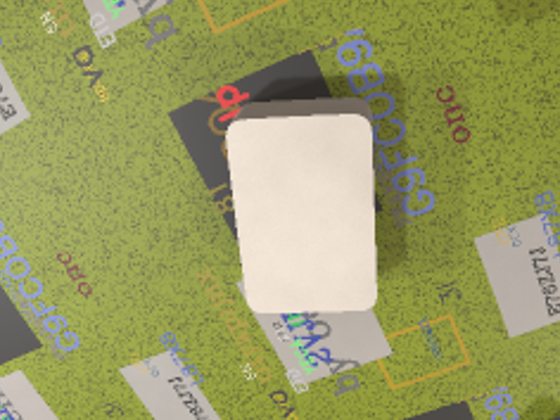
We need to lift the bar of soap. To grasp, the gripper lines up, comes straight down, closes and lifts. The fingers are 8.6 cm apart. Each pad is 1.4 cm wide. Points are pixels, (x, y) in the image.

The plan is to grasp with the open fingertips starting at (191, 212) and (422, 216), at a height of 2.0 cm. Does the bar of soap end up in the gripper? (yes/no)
yes
